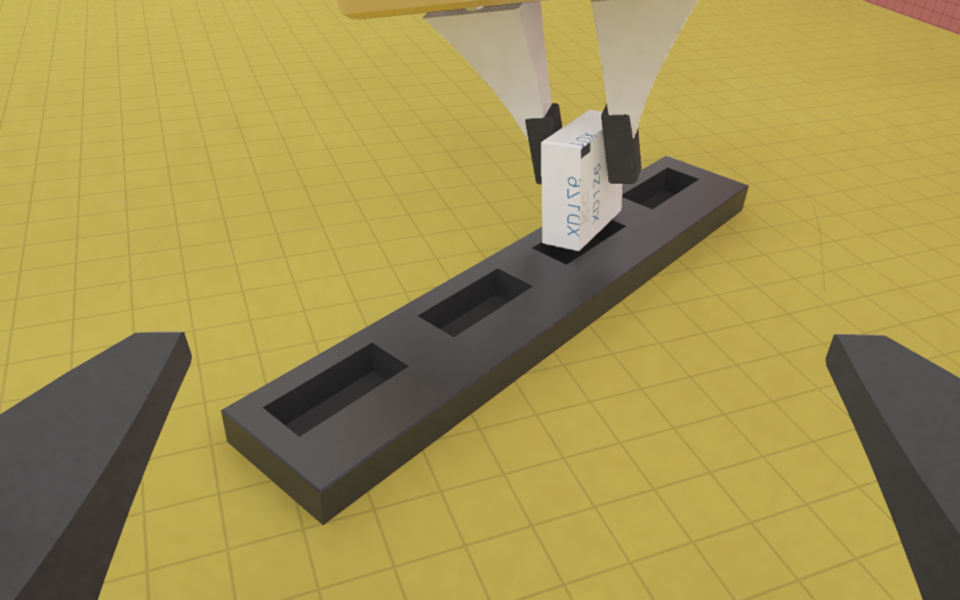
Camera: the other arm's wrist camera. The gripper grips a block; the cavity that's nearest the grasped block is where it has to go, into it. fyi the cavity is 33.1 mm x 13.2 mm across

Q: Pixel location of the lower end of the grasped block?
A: [583, 227]
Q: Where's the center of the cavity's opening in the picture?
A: [580, 236]
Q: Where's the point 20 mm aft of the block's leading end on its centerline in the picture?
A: [584, 167]
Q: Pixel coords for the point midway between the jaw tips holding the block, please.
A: [588, 176]
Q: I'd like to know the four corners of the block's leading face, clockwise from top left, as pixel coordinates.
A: [545, 243], [587, 206], [618, 212], [578, 251]
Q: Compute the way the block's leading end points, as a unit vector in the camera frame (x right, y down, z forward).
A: [0.05, 0.86, 0.51]
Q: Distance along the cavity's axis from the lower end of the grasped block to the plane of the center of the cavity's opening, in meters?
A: 0.0011 m
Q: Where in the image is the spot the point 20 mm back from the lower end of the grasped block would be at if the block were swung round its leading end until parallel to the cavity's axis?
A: [591, 170]
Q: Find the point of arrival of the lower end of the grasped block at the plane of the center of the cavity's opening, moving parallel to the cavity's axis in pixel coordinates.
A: [582, 230]
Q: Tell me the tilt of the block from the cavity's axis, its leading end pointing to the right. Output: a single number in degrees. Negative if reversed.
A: 6
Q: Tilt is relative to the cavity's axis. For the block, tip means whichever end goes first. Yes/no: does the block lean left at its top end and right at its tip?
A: yes
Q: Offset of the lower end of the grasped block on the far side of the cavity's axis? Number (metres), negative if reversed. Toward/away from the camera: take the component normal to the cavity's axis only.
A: 0.0042
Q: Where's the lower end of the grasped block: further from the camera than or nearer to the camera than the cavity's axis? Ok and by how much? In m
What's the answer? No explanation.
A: 0.0042 m further
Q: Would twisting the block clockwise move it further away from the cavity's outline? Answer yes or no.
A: No
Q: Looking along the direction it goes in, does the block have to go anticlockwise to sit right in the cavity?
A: No
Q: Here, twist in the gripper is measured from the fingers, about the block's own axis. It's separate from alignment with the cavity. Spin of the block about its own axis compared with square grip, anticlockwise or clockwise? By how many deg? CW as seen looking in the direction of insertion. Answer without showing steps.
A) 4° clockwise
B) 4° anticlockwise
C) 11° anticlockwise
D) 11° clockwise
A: D
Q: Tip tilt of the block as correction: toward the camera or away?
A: As correction, the tip should be tilted 4° away from the camera.
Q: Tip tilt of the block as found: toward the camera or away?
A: As found, the tip is tilted 4° toward the camera.
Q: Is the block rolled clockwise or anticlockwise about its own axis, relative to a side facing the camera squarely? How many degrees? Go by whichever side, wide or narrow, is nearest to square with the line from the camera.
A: 24° clockwise
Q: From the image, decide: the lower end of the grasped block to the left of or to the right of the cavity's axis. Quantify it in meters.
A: 0.0004 m right
